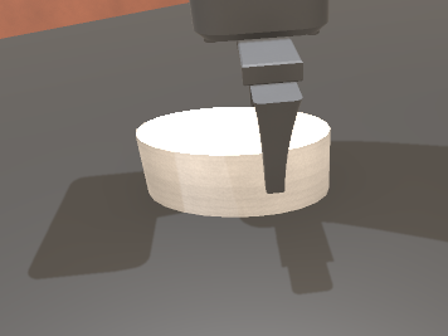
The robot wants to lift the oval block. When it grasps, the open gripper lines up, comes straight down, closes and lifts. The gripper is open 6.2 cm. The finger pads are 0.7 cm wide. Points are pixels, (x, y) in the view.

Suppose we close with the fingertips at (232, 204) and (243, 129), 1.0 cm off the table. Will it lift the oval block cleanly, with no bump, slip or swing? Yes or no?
Yes
